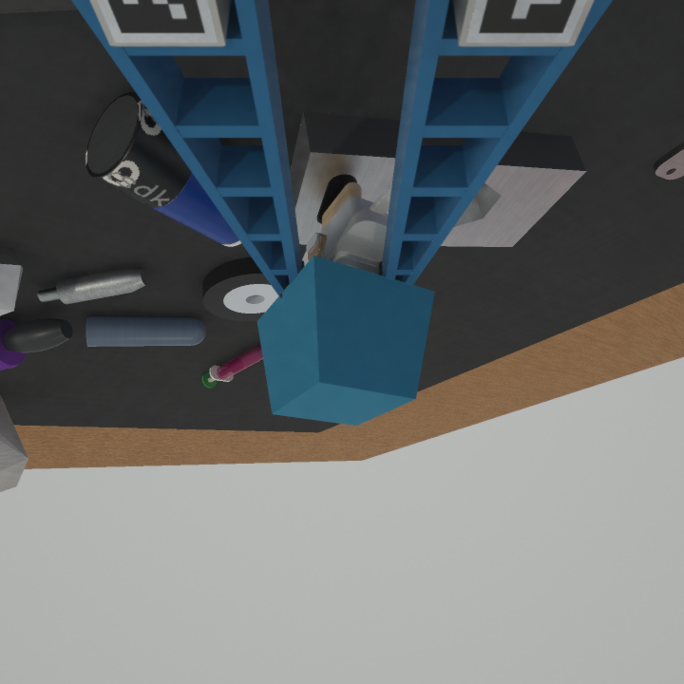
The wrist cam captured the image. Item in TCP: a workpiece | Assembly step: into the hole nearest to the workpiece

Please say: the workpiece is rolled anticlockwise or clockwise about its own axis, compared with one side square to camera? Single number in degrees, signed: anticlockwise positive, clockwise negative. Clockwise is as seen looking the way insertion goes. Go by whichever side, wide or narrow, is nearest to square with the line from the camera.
-28
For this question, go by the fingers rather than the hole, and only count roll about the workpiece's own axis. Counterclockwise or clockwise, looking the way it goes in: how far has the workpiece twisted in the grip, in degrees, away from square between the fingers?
clockwise, 28 degrees
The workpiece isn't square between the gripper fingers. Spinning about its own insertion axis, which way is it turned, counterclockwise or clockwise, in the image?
clockwise
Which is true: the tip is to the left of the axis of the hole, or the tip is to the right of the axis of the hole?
right
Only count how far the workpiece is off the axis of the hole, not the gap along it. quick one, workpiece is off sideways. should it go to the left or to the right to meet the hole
to the left
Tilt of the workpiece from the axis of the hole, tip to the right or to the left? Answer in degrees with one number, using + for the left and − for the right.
-9
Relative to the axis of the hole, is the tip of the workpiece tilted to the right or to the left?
right
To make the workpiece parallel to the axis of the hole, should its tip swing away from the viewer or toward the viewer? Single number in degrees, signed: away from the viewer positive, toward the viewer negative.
-3
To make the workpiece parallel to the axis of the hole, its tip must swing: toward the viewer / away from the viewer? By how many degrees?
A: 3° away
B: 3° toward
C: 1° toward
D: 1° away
B
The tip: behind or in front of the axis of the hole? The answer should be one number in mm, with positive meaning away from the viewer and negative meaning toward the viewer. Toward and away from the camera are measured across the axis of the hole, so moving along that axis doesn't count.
-4
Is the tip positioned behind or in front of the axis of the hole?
in front
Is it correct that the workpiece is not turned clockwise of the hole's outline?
No
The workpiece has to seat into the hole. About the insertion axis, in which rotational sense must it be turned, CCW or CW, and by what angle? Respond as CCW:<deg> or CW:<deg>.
CCW:14
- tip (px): [340, 202]
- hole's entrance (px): [336, 201]
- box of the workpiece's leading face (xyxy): [320, 180, 362, 221]
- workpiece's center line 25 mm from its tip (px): [340, 264]
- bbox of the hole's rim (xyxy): [319, 176, 354, 223]
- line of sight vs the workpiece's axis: 50°
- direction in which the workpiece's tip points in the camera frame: [0.00, -0.91, 0.41]
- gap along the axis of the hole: 4 mm
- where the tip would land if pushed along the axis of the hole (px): [339, 193]
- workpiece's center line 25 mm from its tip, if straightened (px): [352, 265]
